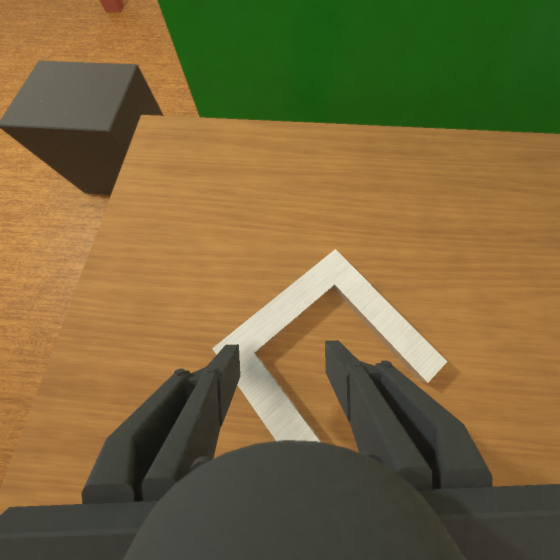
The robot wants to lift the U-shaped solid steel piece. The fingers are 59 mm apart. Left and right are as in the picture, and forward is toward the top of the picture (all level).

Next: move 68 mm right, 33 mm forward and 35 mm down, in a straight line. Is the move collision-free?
Yes

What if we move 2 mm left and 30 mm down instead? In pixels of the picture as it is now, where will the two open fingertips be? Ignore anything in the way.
(244, 357) and (315, 355)

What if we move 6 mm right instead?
(247, 360) and (333, 357)

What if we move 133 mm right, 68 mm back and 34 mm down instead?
(422, 455) and (502, 452)
